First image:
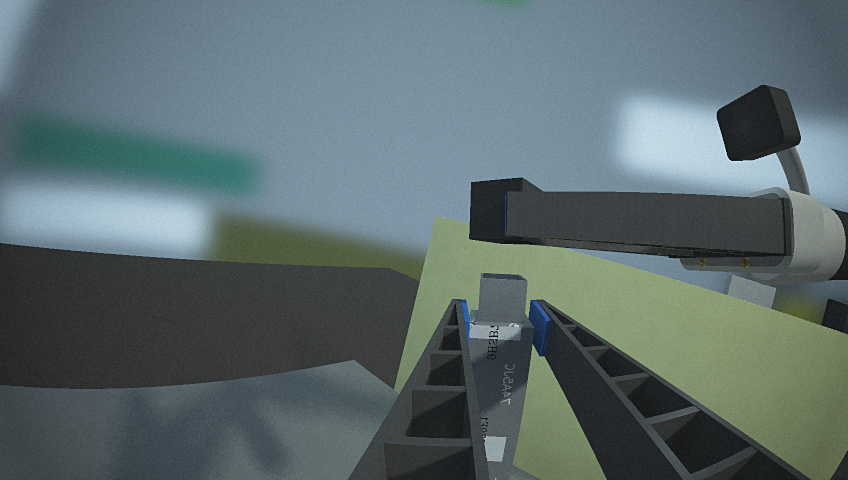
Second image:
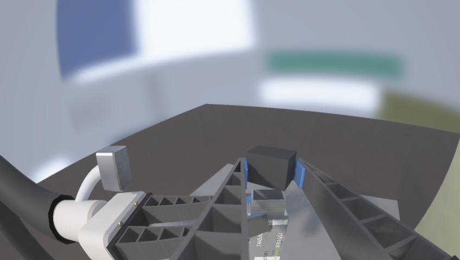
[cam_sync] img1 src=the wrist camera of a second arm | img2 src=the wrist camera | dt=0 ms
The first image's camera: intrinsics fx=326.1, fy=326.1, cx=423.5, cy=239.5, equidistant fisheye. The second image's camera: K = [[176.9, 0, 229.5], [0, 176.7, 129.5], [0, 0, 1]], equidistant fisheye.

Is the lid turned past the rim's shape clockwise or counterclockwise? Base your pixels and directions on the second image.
clockwise
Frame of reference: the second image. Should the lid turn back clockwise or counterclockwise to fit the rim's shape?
counterclockwise
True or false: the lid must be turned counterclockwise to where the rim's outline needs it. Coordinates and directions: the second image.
True
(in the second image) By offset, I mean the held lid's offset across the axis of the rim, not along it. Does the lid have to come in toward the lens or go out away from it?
out
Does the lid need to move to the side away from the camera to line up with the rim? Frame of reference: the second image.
Yes
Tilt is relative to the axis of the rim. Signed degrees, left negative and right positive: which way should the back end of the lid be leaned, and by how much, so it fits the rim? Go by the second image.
-1.9°
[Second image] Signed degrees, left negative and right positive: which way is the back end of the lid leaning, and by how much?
+1.9°
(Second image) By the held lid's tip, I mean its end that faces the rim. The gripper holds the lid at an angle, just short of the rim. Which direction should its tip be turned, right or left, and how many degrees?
Right, 1.9 degrees
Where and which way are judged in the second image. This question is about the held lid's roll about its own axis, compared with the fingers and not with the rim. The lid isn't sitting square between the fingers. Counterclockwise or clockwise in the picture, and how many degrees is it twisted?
Clockwise, 31.4°
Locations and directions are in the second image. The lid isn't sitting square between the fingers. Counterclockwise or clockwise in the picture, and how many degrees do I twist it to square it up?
Counterclockwise, 31.4°
